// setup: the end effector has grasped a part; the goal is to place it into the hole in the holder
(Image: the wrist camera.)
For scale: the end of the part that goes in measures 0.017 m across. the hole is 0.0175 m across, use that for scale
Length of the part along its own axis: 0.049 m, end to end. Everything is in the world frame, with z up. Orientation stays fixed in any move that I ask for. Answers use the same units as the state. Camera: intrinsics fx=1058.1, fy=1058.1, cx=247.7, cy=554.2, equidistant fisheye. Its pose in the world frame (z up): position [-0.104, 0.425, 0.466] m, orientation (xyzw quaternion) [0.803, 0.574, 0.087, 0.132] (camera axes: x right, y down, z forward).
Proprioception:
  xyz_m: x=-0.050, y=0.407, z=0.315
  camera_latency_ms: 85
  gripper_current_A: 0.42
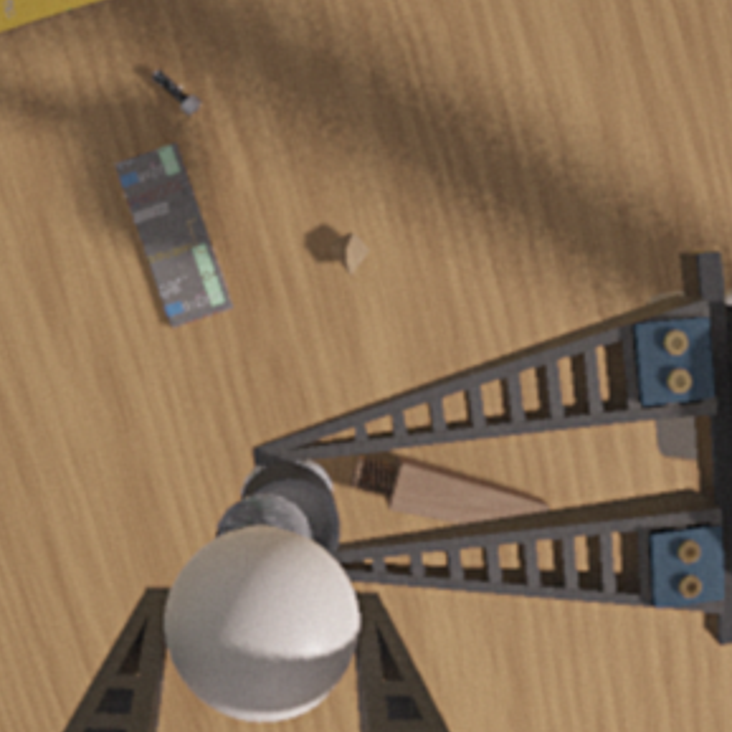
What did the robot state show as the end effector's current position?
x=-0.050, y=0.407, z=0.315
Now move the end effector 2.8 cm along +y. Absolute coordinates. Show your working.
Now at x=-0.050, y=0.407, z=0.315
Move by x=0.000, y=0.028, z=0.000
x: -0.050 + 0.000 = -0.050
y: 0.407 + 0.028 = 0.435
z: 0.315 + 0.000 = 0.315
Answer: x=-0.050, y=0.435, z=0.315
